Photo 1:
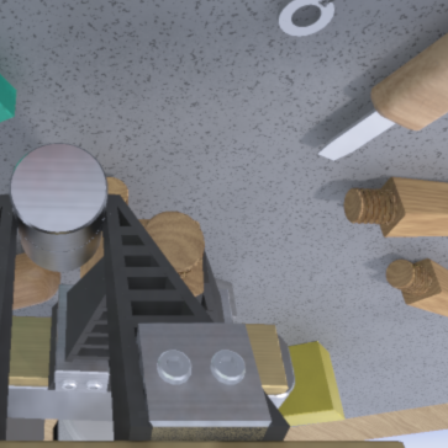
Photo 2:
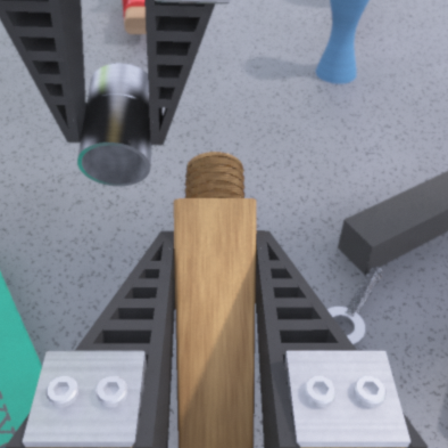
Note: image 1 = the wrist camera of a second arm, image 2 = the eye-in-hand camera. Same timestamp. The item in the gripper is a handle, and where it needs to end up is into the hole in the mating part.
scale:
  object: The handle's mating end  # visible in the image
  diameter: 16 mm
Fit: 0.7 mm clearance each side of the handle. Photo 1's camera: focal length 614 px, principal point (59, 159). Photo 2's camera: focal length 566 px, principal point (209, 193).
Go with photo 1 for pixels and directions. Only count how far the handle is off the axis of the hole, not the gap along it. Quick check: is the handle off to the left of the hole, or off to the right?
It's off to the right.
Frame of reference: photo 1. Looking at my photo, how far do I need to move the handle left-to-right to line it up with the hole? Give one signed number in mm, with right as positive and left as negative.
-27.0 mm
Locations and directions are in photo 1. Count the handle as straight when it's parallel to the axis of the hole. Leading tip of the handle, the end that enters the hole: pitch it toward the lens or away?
Away
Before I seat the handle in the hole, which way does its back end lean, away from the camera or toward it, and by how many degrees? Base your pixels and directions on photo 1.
Away from the camera, by 2 degrees.
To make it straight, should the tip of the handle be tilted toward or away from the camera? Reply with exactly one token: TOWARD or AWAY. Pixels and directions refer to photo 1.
AWAY
